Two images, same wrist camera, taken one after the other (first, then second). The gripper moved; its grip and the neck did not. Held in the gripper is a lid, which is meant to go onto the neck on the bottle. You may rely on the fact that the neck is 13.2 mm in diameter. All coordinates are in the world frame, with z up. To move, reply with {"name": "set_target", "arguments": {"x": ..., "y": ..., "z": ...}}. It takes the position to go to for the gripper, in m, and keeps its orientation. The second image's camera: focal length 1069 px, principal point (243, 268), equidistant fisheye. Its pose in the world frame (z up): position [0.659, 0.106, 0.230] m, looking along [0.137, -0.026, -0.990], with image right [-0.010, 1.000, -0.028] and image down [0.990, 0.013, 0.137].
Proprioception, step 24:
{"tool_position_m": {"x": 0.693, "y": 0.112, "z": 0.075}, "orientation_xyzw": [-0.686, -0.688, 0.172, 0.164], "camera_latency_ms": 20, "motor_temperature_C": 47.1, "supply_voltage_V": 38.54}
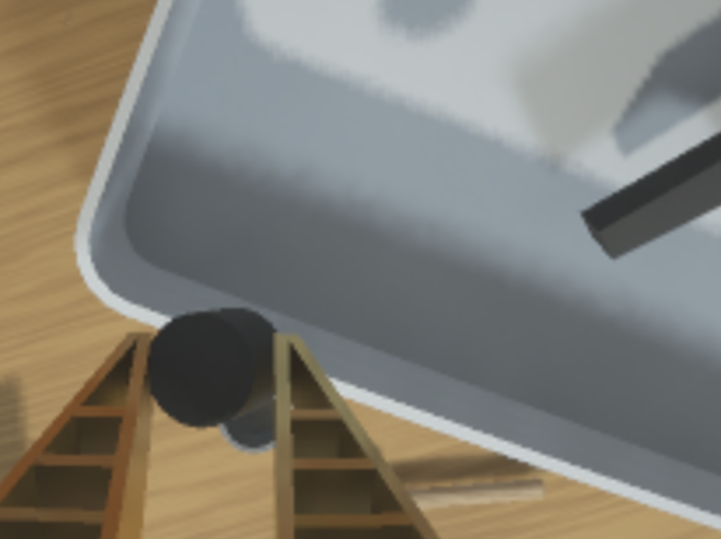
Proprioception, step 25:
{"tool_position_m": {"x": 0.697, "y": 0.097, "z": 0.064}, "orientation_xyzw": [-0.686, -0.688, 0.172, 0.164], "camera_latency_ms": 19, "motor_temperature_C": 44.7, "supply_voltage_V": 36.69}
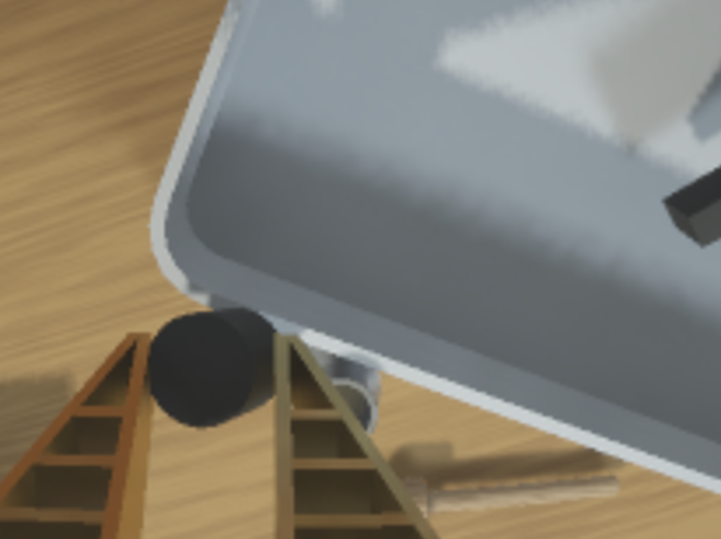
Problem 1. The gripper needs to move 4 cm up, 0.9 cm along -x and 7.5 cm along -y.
{"name": "set_target", "arguments": {"x": 0.688, "y": 0.022, "z": 0.104}}
